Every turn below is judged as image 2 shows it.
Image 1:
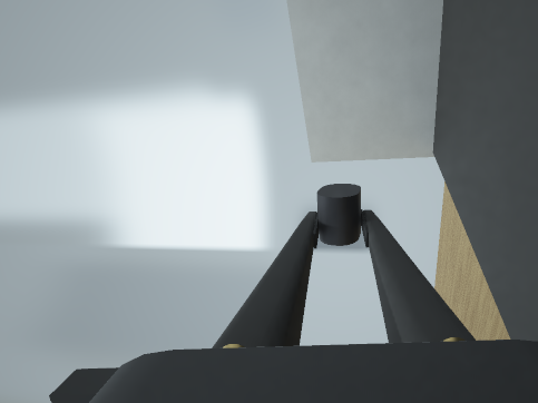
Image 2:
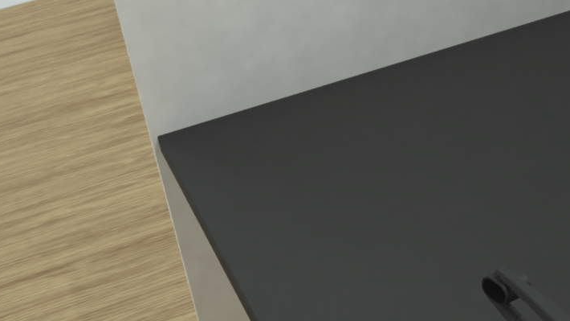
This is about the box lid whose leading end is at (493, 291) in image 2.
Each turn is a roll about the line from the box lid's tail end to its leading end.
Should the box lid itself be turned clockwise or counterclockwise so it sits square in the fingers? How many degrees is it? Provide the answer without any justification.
Clockwise, 11°
